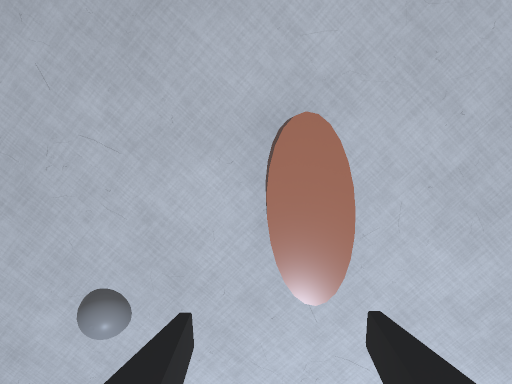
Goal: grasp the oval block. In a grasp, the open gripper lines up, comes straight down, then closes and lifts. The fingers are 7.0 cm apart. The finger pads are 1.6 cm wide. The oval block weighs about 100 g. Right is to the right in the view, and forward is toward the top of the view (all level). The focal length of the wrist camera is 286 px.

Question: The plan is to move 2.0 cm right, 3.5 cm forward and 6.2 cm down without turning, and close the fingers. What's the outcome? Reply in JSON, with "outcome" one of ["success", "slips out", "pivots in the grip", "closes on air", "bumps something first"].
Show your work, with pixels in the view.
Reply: Open fingertips: (248, 208) and (367, 206)
Their height above the table: 0.6 cm
Way in: clear.
The fingers overlap it by 2.9 cm from their tips.
Width at the pads: 4.2 cm
Once gripped, the pads press on it head-on.
Weight: about 100 g
Center of mass: (305, 206), 0.3 cm horizontally from the middle of where it's gripped
The pads can hold that.
Answer: {"outcome": "success"}
